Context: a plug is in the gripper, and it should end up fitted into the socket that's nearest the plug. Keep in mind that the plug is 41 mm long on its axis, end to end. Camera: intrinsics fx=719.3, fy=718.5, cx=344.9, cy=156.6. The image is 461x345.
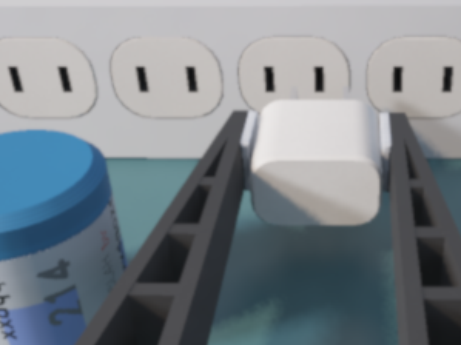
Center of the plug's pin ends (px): (320, 97)
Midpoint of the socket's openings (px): (294, 79)
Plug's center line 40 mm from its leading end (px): (316, 190)
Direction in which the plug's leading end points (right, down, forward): [-0.01, -0.54, 0.84]
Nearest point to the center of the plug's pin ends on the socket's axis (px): (292, 90)
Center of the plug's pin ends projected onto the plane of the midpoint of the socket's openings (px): (321, 85)
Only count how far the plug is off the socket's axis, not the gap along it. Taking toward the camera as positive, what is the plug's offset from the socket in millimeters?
-0.7 mm
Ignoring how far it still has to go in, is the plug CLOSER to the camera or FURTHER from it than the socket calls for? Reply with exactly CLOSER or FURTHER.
FURTHER
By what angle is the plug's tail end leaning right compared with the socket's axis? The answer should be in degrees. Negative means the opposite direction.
2
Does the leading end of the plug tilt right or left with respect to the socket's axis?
Left
